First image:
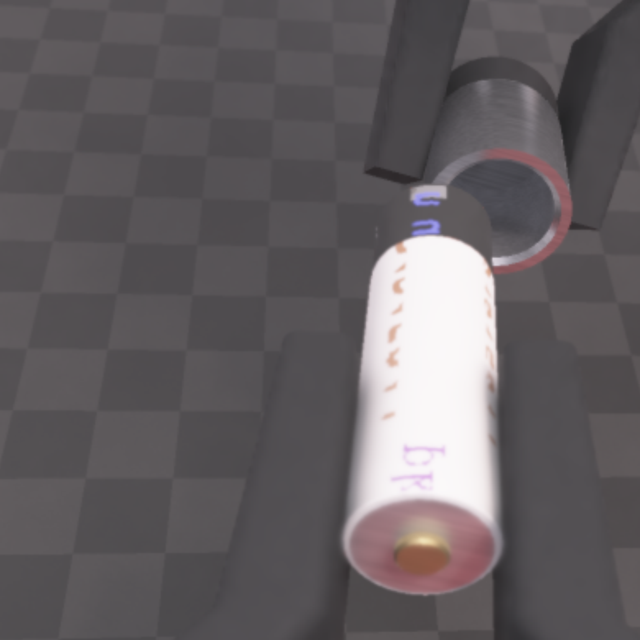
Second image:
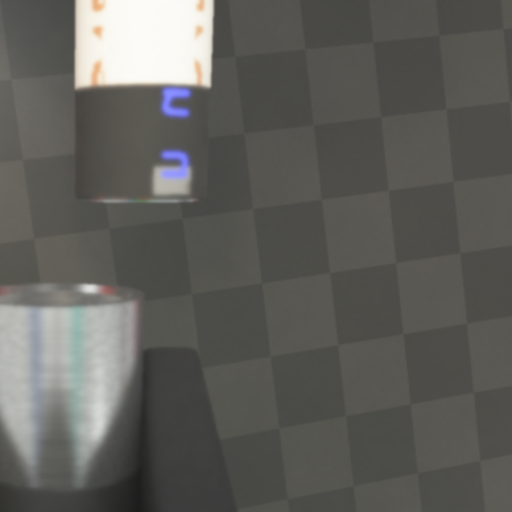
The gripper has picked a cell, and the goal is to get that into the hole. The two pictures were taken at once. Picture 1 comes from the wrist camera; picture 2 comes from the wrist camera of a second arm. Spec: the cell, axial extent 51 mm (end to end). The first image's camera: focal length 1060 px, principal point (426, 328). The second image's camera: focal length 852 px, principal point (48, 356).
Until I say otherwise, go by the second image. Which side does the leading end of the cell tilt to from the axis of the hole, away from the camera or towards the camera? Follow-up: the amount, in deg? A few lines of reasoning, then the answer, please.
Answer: If it were straight, the cell would be seen about 88° from end-on
It's seen about 88° from end-on
Its rear end leans 88 - 88 = 0°
Final answer: 0°
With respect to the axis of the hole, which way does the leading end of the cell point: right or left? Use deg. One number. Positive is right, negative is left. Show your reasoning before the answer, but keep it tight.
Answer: Leading end at (140, 199)
10 mm back along its center line: (141, 105)
If it were straight, that would be at (141, 105)
The difference has a component of 0.0 px right
At about 9.35 px/mm, that's 0.0 / 9.35 = 0.0 mm
Its rear end leans asin(0.0 / 10) = 0° that way
Final answer: 0
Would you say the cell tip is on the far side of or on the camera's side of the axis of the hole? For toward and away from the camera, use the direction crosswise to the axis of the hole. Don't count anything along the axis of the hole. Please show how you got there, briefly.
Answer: The second image: leading end at (140, 199), hole at (56, 293)
The first image: leading end at (434, 230), hole at (497, 213)
Let g be the gap along the axis, d the offset away from the second image's camera, and s the offset to the right in the second image
s ≈ 9.3 mm
In the second image it looks 10.3 mm out along the axis: 0.99 g + 0.14 d - 0.01 s = 10.3
In the first image it looks 1.7 mm out along the axis: 0.55 g + 0.76 d - 0.35 s = 1.7
Solving: g = 10.7 mm, d = -1.2 mm
Final answer: Camera's side
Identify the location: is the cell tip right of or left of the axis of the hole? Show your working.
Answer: Leading end at (140, 199), hole at (56, 293)
Gap along the axis ≈ 10.6 mm
Pushed straight in, it lands at (138, 295)
Its miss has a component of 81.9 px right
Scale that way ≈ 8.83 px/mm
Offset = 81.9 / 8.83 = 9.3 mm
Final answer: Right
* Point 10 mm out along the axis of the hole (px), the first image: (499, 256)
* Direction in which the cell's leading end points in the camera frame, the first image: [0.03, -0.63, 0.77]
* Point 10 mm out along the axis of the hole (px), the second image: (56, 204)
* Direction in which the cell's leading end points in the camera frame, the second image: [0.00, 0.98, 0.21]
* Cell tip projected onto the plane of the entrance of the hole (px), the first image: (435, 186)
